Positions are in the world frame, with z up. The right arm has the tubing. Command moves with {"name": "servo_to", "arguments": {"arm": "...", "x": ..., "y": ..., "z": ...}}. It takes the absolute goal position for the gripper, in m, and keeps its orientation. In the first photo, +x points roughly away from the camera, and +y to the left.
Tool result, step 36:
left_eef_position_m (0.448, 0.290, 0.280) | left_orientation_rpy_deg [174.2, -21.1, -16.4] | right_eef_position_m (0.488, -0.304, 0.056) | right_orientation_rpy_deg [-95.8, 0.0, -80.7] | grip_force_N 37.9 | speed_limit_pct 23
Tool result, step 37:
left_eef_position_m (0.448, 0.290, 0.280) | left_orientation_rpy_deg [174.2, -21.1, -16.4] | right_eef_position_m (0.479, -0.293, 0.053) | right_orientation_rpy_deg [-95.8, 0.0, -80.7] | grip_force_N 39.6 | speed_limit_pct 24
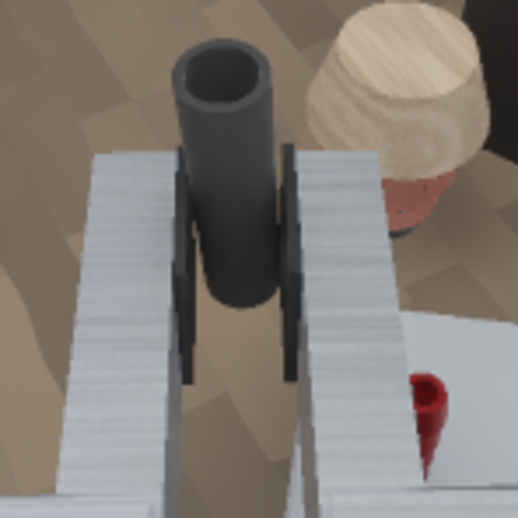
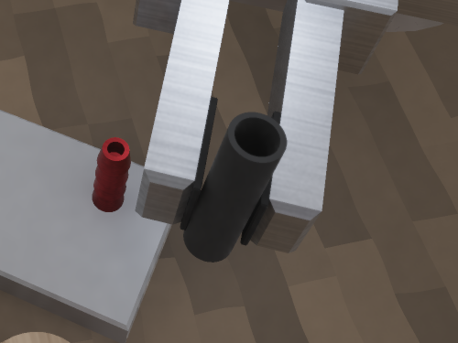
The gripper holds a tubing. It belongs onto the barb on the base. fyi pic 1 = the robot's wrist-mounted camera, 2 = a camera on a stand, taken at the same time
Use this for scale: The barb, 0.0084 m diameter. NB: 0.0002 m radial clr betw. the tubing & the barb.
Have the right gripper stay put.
{"name": "servo_to", "arguments": {"arm": "right", "x": 0.479, "y": -0.293, "z": 0.053}}
